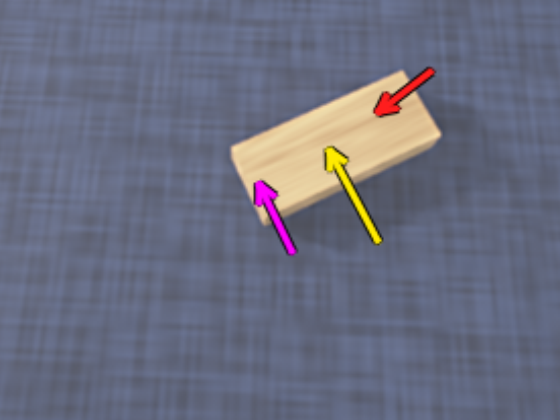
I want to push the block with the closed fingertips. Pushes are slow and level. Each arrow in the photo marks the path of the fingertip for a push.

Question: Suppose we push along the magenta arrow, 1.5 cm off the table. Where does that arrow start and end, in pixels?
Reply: From (292, 251) to (259, 184)

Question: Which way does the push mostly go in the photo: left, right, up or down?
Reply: up

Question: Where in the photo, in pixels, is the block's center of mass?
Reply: (334, 147)

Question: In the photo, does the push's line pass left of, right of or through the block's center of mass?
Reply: Left of it

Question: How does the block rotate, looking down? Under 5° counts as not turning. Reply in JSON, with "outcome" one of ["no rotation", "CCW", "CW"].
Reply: {"outcome": "CW"}
